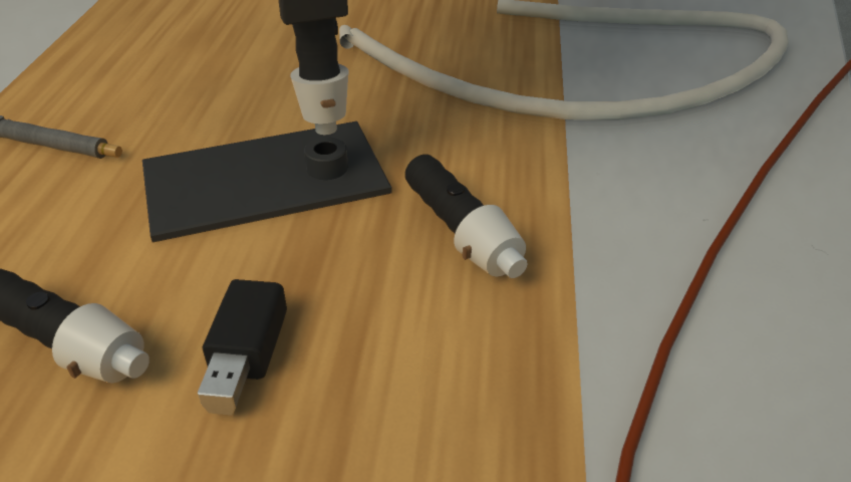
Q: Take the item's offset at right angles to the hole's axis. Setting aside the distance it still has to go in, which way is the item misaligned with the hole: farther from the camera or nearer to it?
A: Nearer

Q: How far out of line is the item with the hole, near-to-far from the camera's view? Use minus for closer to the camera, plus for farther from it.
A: -3 mm

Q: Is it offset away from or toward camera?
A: Toward

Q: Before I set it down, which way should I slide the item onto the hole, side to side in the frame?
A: Left

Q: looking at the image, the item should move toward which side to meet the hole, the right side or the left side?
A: the left side

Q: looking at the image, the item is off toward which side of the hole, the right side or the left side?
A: the right side

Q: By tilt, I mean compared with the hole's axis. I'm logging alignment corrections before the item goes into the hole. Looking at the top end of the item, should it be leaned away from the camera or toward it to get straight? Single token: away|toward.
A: toward

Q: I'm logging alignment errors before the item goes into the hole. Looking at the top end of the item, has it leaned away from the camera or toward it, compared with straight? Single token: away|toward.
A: away

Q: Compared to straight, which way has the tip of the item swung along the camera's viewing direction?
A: Toward the camera
